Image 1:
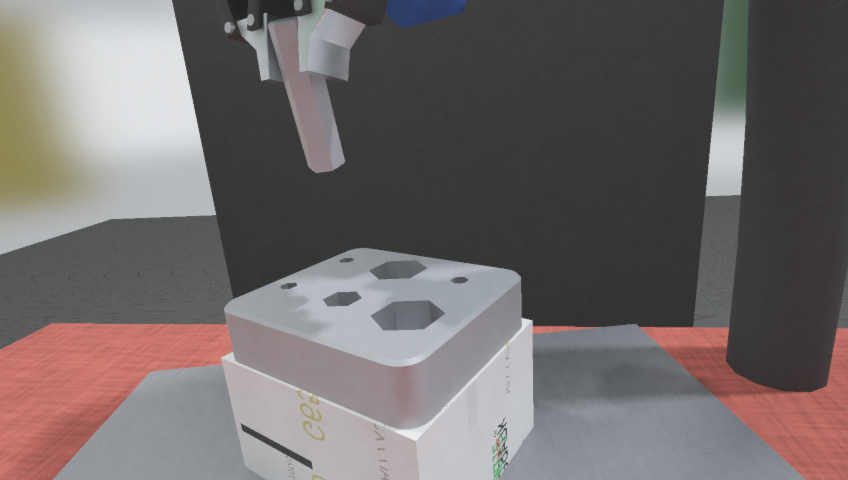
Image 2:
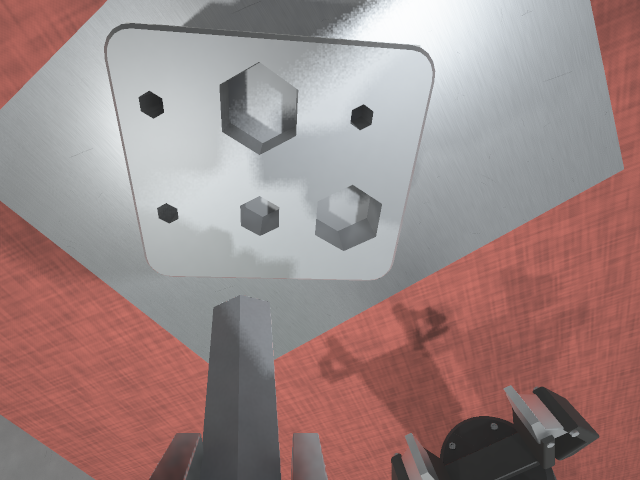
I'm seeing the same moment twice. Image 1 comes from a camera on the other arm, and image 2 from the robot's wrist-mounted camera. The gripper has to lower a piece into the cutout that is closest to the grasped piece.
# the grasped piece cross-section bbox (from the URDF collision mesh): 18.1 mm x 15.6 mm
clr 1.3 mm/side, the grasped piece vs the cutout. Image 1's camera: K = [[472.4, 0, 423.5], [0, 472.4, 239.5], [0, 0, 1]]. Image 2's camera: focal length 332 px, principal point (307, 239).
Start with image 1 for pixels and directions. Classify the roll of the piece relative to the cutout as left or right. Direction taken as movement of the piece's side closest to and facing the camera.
Right
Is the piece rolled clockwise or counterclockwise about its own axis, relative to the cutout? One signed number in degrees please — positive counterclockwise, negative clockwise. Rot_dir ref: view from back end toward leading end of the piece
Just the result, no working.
+3
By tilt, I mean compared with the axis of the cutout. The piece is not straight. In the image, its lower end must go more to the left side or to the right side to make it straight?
left
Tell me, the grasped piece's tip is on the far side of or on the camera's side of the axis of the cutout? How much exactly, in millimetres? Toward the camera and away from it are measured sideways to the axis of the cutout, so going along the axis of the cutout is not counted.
1.2 mm to the far side
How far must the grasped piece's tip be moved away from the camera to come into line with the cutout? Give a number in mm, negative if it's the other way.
-1.2
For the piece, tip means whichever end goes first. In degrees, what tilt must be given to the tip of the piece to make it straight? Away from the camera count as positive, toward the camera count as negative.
-14°
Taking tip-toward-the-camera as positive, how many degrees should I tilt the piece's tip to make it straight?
14 degrees
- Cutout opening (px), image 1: (342, 298)
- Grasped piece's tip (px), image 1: (327, 166)
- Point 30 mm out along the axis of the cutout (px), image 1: (334, 243)
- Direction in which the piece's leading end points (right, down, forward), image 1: [0.14, 0.84, 0.52]
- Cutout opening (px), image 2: (259, 216)
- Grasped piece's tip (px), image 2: (243, 310)
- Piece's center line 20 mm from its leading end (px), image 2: (243, 378)
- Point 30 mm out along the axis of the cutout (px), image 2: (254, 248)
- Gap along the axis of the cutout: 68.5 mm
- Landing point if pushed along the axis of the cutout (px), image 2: (259, 213)
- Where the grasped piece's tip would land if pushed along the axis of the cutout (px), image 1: (344, 297)
